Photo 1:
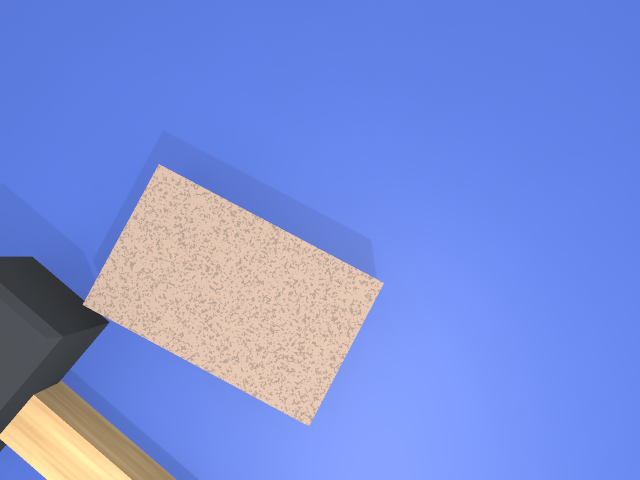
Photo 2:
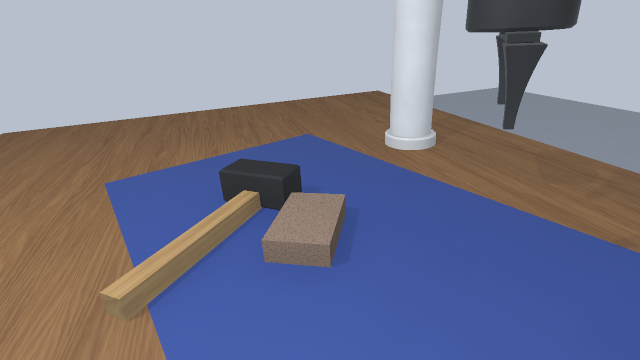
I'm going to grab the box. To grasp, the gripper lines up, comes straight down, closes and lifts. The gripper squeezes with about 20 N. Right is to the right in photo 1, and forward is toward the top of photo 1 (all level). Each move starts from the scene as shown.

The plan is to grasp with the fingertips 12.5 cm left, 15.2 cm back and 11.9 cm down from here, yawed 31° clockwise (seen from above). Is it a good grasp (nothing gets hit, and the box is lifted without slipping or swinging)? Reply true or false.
false

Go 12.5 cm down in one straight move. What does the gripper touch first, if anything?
Nothing

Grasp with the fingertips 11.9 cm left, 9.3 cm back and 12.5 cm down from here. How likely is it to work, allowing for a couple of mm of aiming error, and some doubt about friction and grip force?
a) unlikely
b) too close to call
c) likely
a

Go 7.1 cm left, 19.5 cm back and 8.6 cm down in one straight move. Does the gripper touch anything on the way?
No

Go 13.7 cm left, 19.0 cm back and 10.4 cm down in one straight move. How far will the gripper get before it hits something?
About 23.4 cm

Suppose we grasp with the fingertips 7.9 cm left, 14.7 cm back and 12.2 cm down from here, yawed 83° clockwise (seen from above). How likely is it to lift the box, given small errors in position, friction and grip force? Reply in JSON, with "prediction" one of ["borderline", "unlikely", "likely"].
{"prediction": "likely"}

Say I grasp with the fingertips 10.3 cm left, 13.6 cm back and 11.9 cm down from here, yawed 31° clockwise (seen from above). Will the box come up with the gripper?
No

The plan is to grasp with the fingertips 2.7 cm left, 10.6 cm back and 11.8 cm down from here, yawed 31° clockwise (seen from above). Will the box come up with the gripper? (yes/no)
no

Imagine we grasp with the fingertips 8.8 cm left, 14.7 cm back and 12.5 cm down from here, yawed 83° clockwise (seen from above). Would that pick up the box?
Yes.

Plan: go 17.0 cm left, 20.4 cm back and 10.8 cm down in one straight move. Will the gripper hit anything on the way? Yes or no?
Yes

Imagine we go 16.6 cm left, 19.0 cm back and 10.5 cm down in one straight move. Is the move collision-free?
No.

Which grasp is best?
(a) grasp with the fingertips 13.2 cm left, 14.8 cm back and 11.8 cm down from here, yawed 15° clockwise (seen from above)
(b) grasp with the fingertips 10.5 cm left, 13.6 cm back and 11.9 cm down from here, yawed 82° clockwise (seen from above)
(b)

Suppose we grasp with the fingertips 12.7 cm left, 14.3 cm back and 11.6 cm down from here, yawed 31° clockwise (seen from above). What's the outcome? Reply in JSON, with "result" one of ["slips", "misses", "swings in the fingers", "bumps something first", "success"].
{"result": "slips"}

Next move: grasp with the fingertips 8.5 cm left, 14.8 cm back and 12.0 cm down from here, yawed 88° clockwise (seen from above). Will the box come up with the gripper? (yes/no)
yes

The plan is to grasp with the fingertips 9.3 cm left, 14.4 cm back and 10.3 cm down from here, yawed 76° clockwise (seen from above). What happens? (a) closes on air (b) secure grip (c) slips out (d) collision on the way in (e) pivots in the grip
a

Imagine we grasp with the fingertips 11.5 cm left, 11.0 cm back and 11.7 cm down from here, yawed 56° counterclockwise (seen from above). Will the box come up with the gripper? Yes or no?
No
